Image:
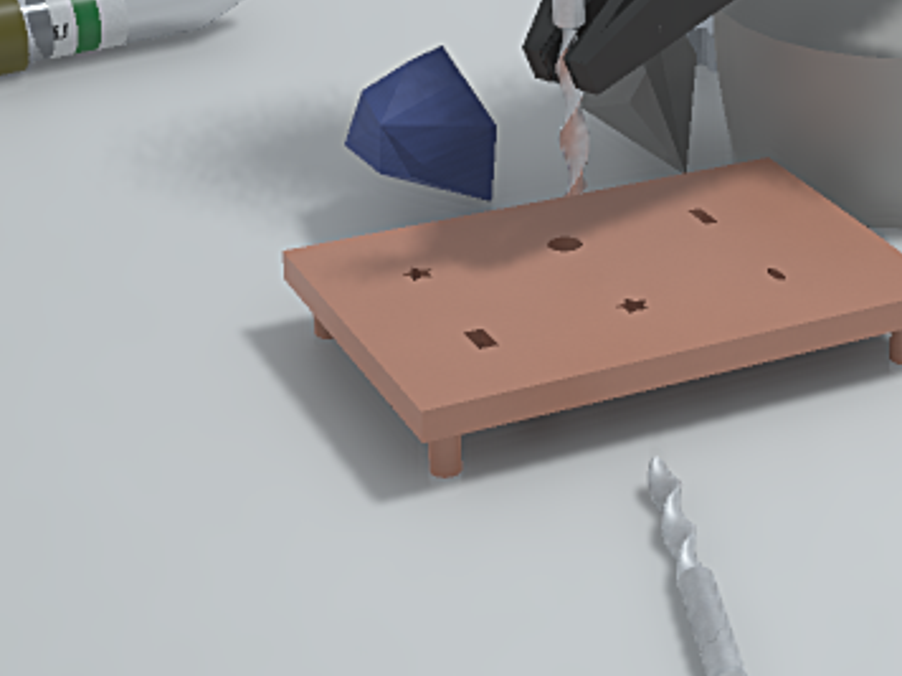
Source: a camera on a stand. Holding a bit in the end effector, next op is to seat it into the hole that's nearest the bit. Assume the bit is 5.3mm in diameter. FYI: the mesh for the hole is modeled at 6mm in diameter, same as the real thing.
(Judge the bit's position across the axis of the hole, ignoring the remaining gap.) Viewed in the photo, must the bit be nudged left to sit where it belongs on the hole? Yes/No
Yes

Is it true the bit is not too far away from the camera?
No

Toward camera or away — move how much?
3.1 mm toward the camera.

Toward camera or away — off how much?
3.1 mm away from the camera.

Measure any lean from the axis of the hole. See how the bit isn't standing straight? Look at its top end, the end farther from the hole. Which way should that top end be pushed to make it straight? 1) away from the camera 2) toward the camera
1

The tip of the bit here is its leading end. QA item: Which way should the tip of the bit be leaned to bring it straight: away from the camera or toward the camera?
The tip should be leaned 6° toward the camera.

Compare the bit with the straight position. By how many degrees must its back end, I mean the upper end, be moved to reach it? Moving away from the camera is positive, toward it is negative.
+6°
